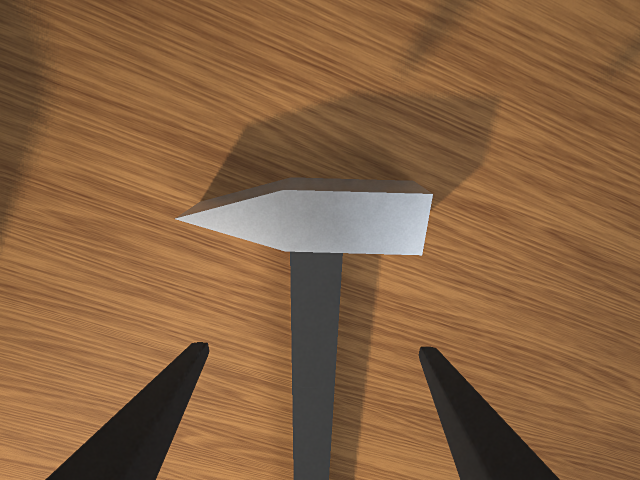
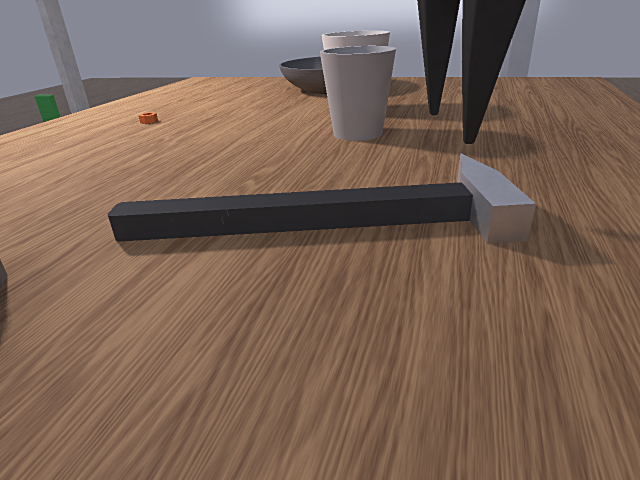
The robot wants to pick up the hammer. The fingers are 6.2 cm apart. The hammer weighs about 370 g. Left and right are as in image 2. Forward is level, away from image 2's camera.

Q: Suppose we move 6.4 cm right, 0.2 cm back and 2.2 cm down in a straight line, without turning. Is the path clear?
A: Yes
